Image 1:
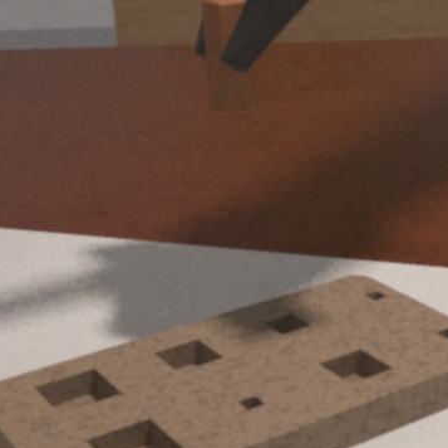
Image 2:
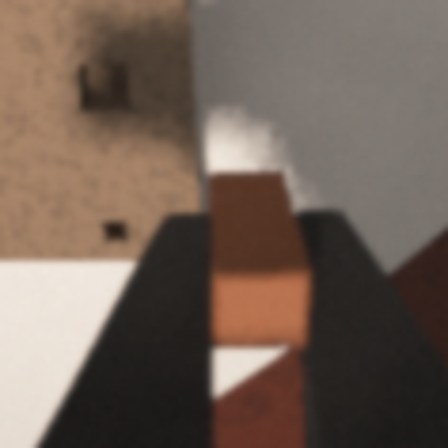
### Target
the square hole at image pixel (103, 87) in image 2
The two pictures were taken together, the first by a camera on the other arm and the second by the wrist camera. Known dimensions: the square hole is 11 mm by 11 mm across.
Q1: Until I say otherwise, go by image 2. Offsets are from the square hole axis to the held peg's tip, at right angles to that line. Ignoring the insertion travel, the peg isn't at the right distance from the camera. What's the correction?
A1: Move it farther from the camera.
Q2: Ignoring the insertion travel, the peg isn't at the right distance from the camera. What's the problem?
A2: It's too close to the camera.
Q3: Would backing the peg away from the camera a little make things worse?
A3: No
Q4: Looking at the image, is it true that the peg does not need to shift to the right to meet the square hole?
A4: Yes
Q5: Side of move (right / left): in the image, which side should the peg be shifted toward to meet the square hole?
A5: Left
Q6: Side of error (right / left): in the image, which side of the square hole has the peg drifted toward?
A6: Right
